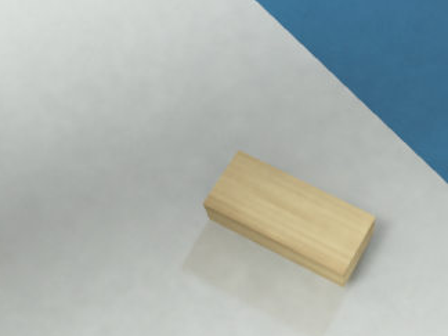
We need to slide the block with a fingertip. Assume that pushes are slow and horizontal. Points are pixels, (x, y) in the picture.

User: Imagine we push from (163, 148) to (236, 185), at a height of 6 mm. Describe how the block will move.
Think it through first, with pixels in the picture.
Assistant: In the picture, it goes mostly right.
The center of mass is at (290, 217).
The push's line passes through the center of mass.
Pushing right, through the center of mass, slides it with almost no turn.
Answer: It slides along with almost no turn.
